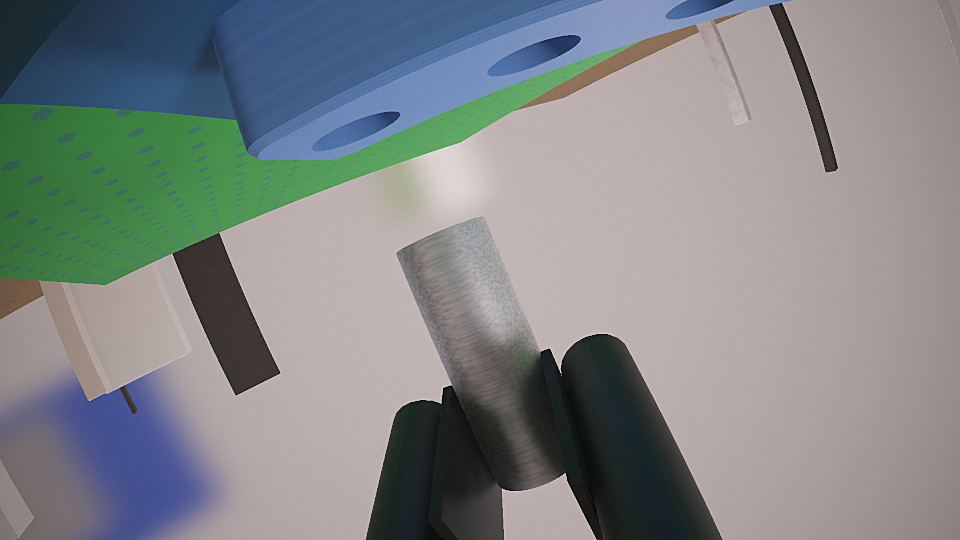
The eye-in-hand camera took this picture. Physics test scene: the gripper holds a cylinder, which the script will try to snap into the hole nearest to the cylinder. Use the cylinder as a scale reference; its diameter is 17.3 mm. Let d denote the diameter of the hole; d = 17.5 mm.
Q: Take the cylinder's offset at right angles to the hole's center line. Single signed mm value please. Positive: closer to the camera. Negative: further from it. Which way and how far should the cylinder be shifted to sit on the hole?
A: -1.5
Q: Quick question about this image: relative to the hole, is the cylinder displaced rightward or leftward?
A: It's displaced rightward.
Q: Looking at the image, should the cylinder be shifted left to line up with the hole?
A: Yes
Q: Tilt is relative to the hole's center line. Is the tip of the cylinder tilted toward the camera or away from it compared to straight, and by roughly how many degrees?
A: Away from the camera, 8°
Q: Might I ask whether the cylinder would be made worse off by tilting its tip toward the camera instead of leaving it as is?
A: No
